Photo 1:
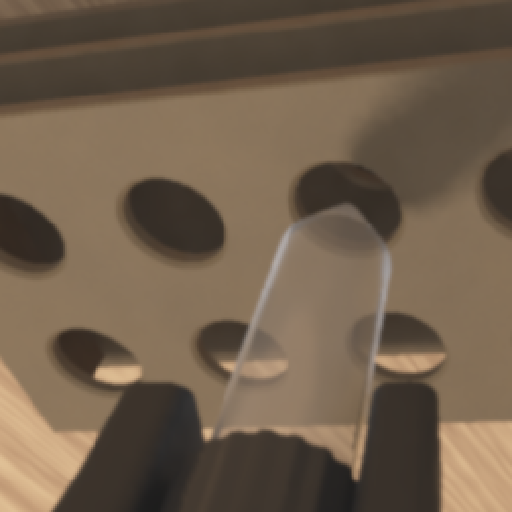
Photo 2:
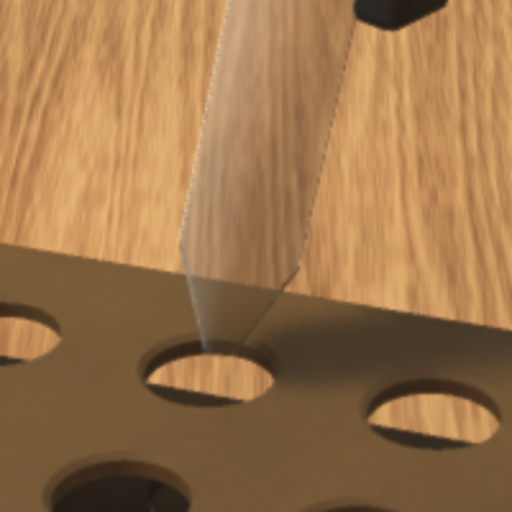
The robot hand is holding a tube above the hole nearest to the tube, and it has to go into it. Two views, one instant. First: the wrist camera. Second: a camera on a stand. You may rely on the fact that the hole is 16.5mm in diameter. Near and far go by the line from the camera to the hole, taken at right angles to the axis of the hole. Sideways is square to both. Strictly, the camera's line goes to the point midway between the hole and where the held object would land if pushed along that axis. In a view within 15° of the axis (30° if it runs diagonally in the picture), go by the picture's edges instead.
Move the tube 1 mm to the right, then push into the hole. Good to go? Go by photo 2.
Not yet. That move goes the wrong way. Swing the tube's back end 11.7 deg to the left and 3.3 deg toward the viewer, pivoting on its tip. Move the tube 1 mm to the left. Then slide it straight in.
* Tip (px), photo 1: [347, 215]
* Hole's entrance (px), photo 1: [346, 211]
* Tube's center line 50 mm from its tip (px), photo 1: [289, 435]
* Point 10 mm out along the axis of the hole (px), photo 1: [329, 252]
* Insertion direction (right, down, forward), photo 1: [0.14, -0.69, 0.71]
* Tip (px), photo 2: [219, 350]
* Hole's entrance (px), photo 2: [209, 368]
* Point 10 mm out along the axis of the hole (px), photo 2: [208, 299]
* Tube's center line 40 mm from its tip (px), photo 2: [282, 56]
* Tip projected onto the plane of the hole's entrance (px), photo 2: [219, 366]
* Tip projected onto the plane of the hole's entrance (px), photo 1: [350, 206]

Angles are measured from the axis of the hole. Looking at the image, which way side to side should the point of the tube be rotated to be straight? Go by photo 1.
Right

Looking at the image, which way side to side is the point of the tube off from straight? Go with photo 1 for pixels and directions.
Left
